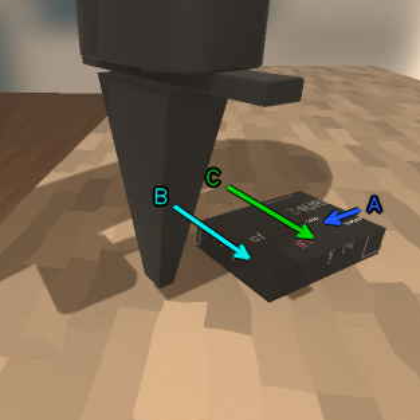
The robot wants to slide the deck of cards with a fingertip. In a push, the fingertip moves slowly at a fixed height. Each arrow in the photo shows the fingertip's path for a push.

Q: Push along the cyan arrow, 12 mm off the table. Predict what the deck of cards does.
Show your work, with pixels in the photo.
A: The push goes from [175, 207] to [247, 257].
In the photo, it goes mostly right.
The center of mass is at [287, 237]. Projected to the push's height, it's at [288, 232].
The push's line passes below the center of mass.
Pushing right, below the center of mass, turns it counterclockwise.
Answer: It slides, and turns counterclockwise by about 40° (seen from above).
